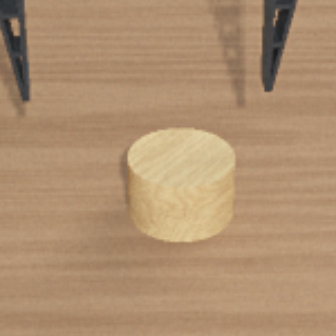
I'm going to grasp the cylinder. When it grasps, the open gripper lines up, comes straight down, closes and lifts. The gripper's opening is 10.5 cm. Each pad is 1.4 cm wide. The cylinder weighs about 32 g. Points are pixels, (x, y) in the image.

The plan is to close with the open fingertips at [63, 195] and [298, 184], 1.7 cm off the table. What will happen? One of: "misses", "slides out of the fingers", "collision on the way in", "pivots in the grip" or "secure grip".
secure grip
